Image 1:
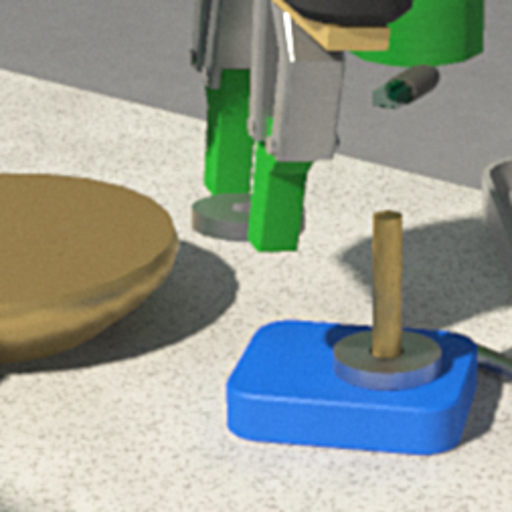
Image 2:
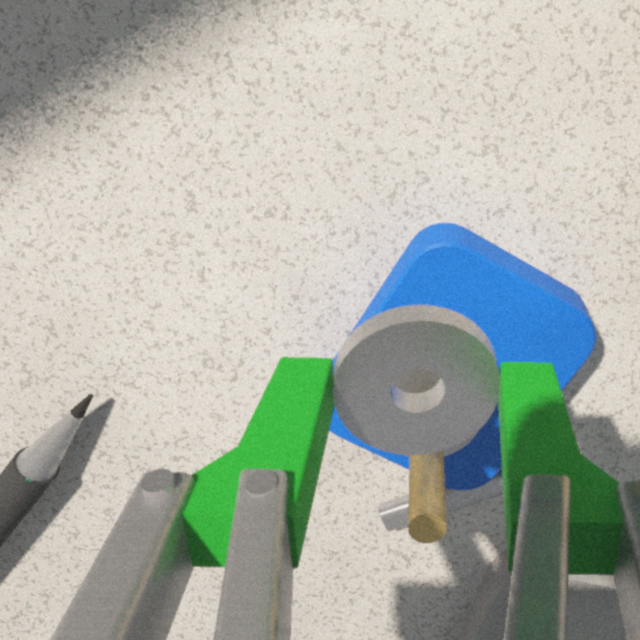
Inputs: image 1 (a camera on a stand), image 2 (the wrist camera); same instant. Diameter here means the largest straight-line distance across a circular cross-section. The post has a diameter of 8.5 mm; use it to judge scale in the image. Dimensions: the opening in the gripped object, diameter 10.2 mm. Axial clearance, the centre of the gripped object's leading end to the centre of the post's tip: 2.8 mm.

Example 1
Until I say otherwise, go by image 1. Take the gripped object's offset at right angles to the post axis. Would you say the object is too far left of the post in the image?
Yes
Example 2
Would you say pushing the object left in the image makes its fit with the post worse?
Yes
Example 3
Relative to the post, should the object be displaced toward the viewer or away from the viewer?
Away from the viewer
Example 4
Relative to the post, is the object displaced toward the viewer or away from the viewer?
Toward the viewer
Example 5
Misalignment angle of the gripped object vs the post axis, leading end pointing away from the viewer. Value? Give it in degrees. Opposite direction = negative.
-5
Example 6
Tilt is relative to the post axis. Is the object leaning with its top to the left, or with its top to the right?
Top to the right
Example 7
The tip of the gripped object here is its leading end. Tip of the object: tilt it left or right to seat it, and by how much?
Right by 3°
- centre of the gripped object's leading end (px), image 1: [248, 227]
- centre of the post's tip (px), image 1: [387, 215]
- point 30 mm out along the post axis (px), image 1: [388, 112]
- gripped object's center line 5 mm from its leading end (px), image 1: [248, 209]
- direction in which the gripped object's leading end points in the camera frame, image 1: [-0.03, 0.93, 0.37]
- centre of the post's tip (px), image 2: [427, 528]
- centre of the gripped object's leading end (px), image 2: [416, 372]
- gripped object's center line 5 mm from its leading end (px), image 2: [417, 389]
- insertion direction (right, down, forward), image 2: [-0.05, -0.38, 0.92]
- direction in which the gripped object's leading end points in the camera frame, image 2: [-0.11, -0.45, 0.89]
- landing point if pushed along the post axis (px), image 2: [416, 364]
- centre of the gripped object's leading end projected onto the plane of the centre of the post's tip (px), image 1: [248, 237]
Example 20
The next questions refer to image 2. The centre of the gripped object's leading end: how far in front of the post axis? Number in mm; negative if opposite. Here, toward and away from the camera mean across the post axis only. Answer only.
42
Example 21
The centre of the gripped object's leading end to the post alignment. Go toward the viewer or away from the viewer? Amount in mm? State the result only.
away, 42 mm
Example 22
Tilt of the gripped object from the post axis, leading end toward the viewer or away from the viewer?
toward
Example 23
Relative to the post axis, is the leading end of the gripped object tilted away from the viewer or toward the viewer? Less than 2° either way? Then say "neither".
toward
